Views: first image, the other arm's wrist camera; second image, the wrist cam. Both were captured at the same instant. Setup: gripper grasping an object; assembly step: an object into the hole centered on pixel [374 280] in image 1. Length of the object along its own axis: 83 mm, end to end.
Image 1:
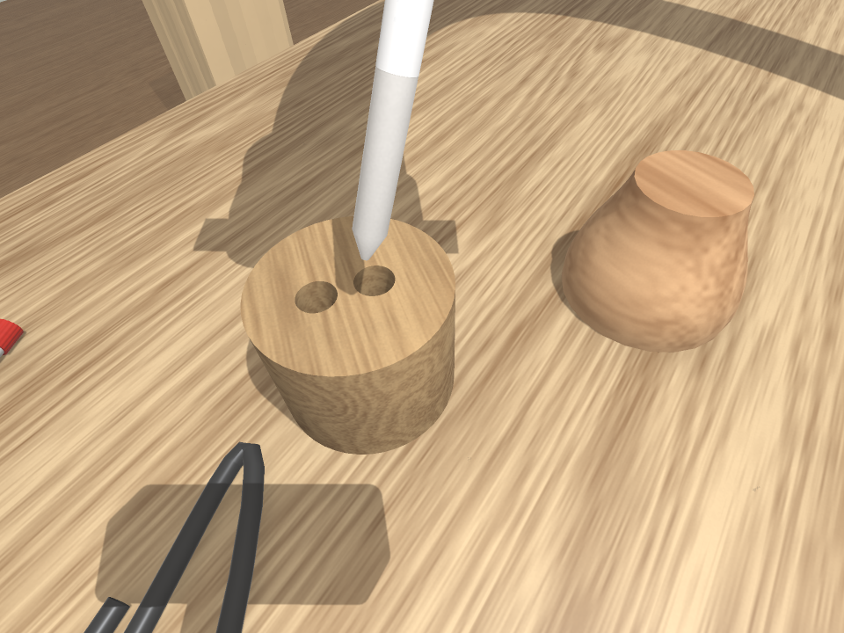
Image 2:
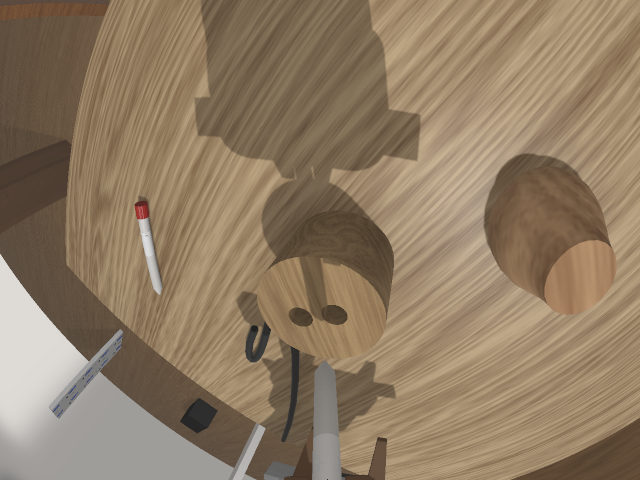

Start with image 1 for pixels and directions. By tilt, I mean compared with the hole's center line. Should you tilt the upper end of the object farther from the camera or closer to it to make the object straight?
closer
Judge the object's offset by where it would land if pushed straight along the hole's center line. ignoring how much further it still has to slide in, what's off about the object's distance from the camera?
it's too close
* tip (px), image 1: (365, 258)
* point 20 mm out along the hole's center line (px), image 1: (364, 225)
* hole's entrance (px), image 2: (334, 315)
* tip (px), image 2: (324, 362)
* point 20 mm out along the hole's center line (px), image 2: (322, 348)
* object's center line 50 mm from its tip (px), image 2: (326, 463)
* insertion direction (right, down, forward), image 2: [0.27, -0.46, 0.84]
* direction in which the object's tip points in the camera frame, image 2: [0.00, -0.27, 0.96]
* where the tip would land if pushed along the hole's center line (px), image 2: (335, 331)
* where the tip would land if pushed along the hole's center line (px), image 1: (374, 308)
